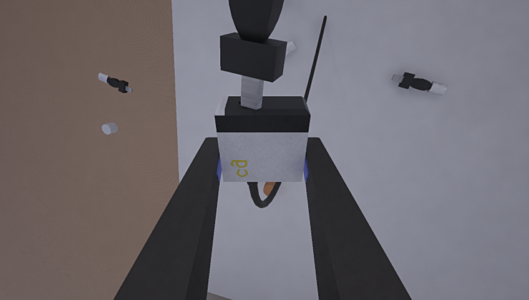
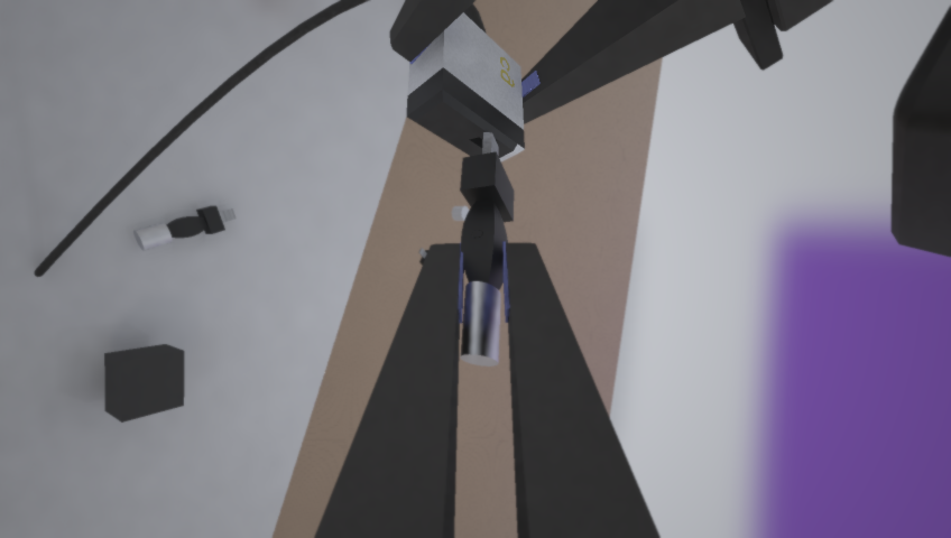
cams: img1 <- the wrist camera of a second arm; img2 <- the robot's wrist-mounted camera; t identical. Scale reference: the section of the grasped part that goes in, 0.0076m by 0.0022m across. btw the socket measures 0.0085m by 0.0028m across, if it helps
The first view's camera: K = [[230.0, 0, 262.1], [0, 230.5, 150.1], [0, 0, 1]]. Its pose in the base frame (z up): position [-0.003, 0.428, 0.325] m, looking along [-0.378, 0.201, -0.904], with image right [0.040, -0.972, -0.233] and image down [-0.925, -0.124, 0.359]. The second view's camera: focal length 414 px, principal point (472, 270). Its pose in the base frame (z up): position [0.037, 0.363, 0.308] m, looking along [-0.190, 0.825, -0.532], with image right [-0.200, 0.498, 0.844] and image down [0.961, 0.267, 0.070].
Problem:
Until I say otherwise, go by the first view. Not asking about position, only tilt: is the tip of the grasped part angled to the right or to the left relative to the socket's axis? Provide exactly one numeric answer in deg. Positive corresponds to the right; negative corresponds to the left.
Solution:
-5.1
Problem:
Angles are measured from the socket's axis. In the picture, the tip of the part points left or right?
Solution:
left
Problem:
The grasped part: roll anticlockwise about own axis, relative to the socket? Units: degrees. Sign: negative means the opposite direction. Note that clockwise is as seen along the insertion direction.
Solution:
-23.7
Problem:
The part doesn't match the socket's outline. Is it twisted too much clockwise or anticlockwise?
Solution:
clockwise
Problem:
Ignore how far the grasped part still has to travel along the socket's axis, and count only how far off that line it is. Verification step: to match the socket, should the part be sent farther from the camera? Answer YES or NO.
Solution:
YES
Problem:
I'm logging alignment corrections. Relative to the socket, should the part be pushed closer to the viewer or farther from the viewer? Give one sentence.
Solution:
It should be pushed farther from the viewer.
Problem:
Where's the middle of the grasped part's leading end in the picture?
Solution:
(249, 106)
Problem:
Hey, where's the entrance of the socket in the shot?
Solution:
(249, 103)
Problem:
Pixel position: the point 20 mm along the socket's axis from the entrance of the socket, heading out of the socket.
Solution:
(247, 41)
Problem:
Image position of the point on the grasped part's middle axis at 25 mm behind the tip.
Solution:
(255, 22)
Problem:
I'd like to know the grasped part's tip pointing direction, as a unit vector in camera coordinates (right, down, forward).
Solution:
[-0.09, 0.81, 0.58]
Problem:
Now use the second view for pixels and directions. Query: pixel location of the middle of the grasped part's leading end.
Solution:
(491, 140)
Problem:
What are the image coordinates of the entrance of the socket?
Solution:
(483, 144)
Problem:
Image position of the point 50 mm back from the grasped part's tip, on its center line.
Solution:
(482, 317)
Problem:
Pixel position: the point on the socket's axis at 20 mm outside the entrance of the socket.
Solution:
(483, 208)
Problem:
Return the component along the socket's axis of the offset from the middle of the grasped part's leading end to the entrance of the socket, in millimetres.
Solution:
0.5 mm
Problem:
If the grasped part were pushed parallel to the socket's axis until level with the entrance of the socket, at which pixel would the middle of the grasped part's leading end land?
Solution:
(491, 138)
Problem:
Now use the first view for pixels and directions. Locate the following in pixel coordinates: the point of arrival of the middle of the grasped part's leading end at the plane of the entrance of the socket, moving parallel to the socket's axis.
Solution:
(249, 107)
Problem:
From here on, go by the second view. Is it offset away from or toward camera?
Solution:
Toward
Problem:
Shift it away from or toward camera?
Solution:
Away
